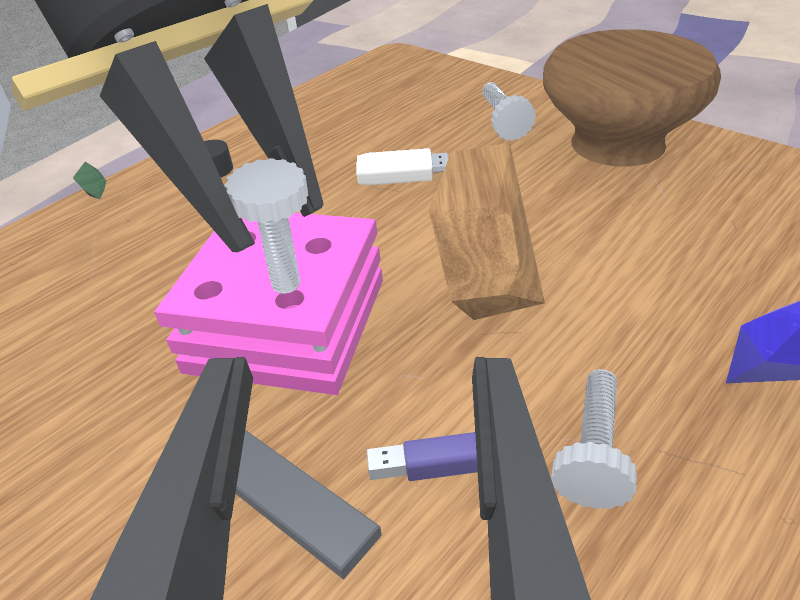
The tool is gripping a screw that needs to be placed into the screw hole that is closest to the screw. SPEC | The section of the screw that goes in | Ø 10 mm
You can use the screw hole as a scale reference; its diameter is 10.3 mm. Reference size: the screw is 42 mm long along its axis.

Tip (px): (286, 284)
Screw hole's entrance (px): (289, 299)
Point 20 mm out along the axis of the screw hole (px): (278, 253)
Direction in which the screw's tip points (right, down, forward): [0.01, 0.70, 0.71]
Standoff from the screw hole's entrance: 7 mm
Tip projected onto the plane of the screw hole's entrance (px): (289, 298)
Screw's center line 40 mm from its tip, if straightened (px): (261, 183)
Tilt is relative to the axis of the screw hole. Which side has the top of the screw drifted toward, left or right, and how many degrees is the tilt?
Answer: Right, 2°
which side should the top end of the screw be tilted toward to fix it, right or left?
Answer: left
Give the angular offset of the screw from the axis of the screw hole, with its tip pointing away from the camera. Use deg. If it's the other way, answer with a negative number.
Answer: 4
